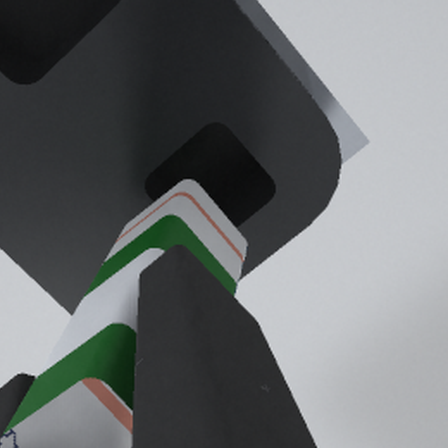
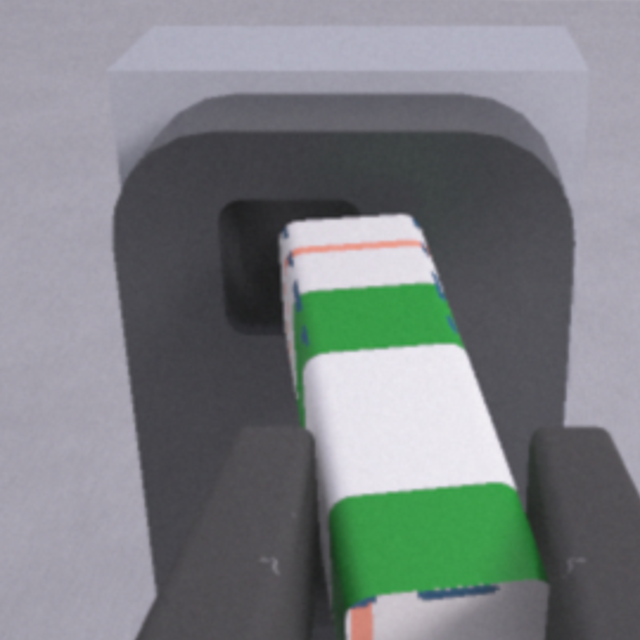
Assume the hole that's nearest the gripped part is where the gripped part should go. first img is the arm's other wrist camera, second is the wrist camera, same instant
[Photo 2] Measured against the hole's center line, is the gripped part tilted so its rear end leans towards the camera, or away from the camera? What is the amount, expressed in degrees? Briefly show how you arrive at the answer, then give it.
Leading end at [351, 281]
50 mm back along its center line: [438, 620]
If it were straight, that would be at [315, 542]
The difference has a component of 63.3 px away from the camera
At about 12.02 px/mm, that's 63.3 / 12.02 = 5.3 mm
Its rear end leans asin(5.3 / 50) = 6° that way, so its leading end points towards the camera
Answer: 6 degrees away

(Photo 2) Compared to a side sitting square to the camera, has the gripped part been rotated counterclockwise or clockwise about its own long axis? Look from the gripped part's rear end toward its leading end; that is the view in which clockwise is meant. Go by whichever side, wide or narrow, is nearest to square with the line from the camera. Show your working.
Across its leading end, its midline runs from [282, 286] to [419, 276]
Square to the camera, that would run from [284, 297] to [417, 264]
So it's rolled about 11° clockwise
Answer: clockwise

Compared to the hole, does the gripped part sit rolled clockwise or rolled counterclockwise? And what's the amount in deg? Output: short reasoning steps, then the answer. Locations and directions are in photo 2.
Across its leading end, its midline runs from [282, 286] to [419, 276]
Matched to the hole, that would run from [282, 286] to [419, 276]
So it's rolled about 0°
Answer: 0 degrees

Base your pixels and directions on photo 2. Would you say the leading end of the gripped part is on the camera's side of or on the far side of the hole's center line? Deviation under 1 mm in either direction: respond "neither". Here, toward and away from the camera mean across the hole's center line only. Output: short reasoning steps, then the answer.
Photo 2: leading end at [351, 281], hole at [293, 269]
Photo 1: leading end at [184, 239], hole at [210, 187]
Let g be the gap along the axis, d the offset away from photo 2's camera, and s the offset to the right in photo 2
s ≈ 6.2 mm
In photo 2 it looks -0.4 mm out along the axis: 0.35 g + 0.93 d - 0.06 s = -0.4
In photo 1 it looks 6.2 mm out along the axis: 0.35 g - 0.91 d + 0.22 s = 6.2
Solving: g = 6.9 mm, d = -2.6 mm
Answer: camera's side
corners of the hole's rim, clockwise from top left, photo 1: [137, 184], [217, 115], [282, 190], [203, 254]
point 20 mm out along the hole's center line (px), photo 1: [223, 239]
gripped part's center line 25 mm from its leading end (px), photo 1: [151, 318]
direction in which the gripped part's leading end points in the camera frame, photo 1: [0.22, -0.48, 0.85]
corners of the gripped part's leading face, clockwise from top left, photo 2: [278, 223], [419, 214], [418, 334], [286, 344]
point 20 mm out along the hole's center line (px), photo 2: [274, 343]
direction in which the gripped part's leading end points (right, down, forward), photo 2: [-0.17, -0.60, 0.78]
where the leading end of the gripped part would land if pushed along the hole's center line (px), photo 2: [354, 258]
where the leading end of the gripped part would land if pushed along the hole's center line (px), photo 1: [181, 221]
